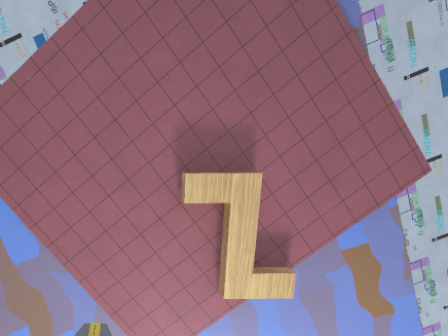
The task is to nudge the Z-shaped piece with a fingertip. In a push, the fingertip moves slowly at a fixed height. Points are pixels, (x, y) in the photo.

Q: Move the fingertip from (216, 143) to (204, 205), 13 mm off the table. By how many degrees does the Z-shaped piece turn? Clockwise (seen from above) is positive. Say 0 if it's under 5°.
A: -13
